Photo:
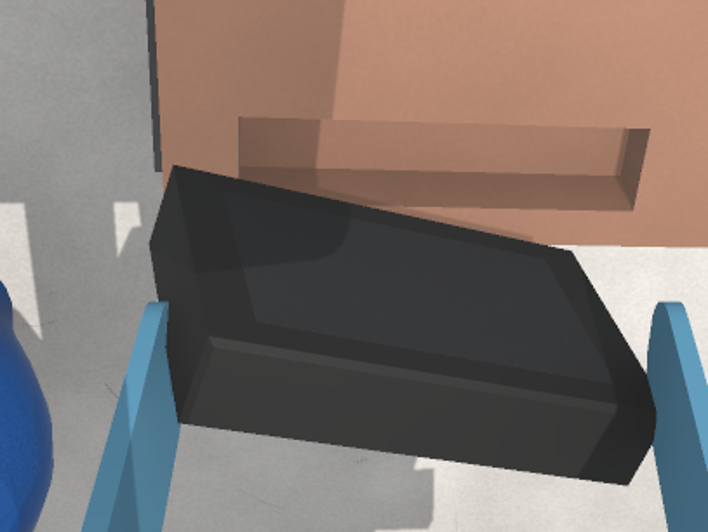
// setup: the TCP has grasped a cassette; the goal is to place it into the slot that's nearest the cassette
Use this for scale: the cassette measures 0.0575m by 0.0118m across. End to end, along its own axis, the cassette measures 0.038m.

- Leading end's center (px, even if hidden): (368, 244)
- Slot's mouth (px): (443, 166)
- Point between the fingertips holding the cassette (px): (415, 332)
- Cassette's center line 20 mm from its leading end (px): (402, 329)
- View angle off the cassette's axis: 34 degrees
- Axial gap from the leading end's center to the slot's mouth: 21.2 mm
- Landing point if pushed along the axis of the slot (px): (361, 162)

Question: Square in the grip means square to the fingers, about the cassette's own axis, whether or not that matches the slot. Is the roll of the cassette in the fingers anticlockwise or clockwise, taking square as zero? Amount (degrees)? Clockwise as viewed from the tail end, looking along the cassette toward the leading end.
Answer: 21 degrees clockwise

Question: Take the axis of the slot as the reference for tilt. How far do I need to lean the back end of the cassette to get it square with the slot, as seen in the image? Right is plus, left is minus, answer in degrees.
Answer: -9°

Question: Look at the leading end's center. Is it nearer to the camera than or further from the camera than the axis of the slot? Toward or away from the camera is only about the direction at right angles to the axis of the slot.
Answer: Nearer

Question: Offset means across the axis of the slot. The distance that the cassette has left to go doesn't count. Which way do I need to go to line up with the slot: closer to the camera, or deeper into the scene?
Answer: Deeper into the scene.

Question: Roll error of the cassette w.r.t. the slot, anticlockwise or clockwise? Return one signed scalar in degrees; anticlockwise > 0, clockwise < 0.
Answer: -17

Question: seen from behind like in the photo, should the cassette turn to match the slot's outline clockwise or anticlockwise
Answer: anticlockwise

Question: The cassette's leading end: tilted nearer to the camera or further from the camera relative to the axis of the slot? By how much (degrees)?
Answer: 1 degree further
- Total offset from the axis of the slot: 12.1 mm
